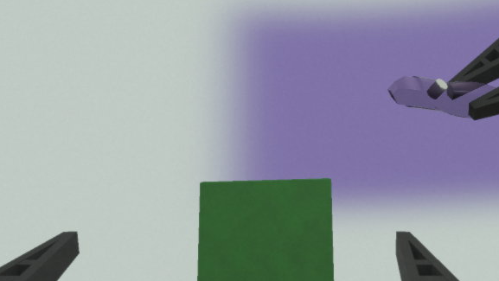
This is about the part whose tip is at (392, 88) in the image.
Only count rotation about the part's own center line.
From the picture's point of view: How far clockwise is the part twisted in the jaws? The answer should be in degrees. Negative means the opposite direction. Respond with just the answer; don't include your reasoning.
16
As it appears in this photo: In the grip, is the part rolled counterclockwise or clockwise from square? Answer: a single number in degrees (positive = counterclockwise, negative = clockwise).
-16
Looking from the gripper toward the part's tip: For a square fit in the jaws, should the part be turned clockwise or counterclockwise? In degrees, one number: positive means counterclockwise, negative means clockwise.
-16
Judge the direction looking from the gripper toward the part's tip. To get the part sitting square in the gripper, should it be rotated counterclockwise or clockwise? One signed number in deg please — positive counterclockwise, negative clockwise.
-16
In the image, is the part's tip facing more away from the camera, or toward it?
toward
